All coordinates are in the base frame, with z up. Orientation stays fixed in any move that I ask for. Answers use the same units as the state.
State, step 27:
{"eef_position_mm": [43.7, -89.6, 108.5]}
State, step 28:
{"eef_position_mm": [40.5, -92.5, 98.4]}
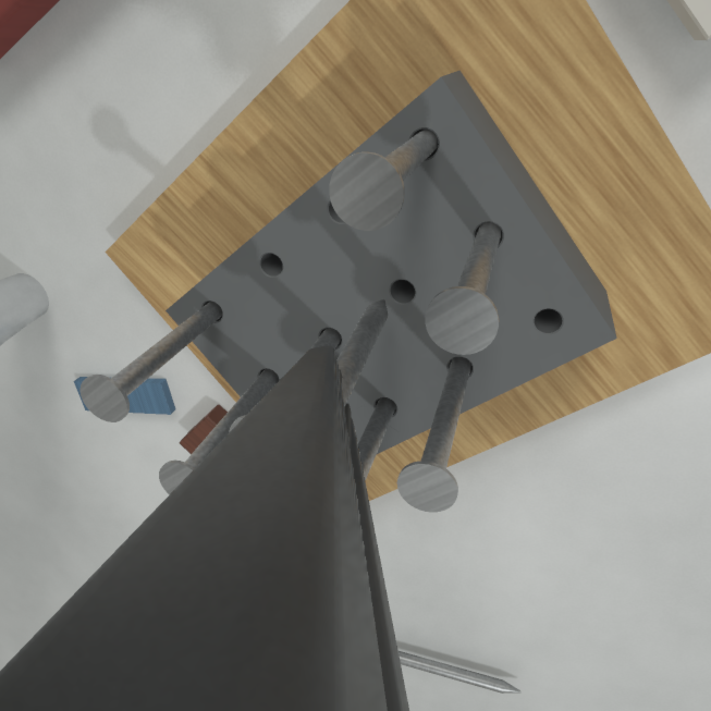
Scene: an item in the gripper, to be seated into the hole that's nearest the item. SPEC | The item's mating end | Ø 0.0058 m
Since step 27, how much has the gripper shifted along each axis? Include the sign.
[-3.2, -2.9, -10.1]
